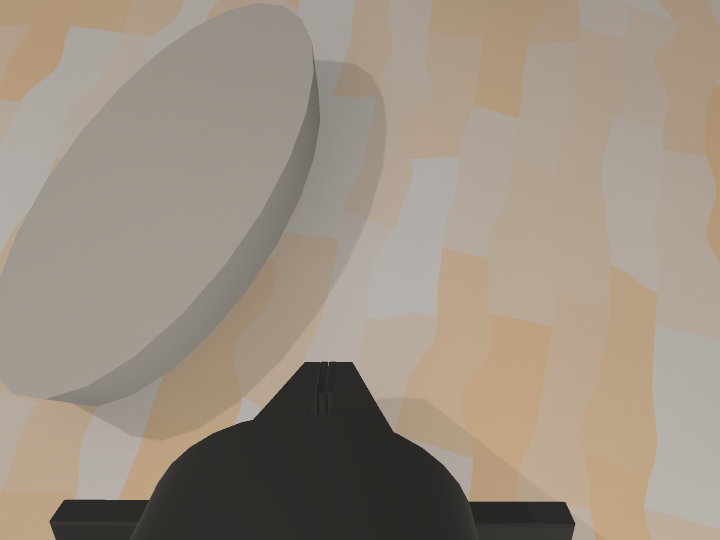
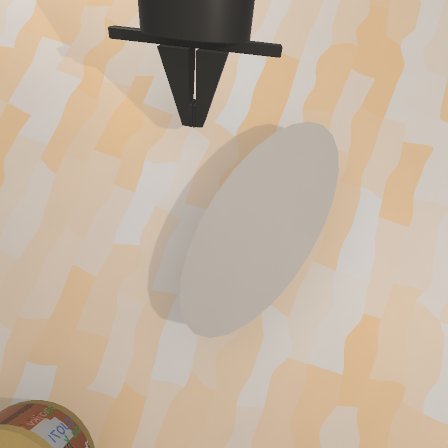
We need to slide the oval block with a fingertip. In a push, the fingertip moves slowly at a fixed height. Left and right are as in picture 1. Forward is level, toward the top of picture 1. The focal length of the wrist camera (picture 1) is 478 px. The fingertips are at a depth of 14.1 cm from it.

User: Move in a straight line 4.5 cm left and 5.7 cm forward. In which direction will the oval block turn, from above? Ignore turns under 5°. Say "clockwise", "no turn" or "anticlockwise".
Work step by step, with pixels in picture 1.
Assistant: The push goes from (329, 381) to (199, 209).
In picture 1, it goes mostly up.
The center of mass is at (183, 190). Projected to the push's height, it's at (179, 185).
The push's line passes through the center of mass.
Pushing up, through the center of mass, slides it with almost no turn.
Answer: no turn

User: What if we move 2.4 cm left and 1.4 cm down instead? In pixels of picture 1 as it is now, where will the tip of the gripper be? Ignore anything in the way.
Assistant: (257, 386)

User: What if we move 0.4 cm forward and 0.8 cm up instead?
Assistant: (327, 364)

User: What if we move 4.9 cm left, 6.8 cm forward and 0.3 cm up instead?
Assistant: (187, 174)
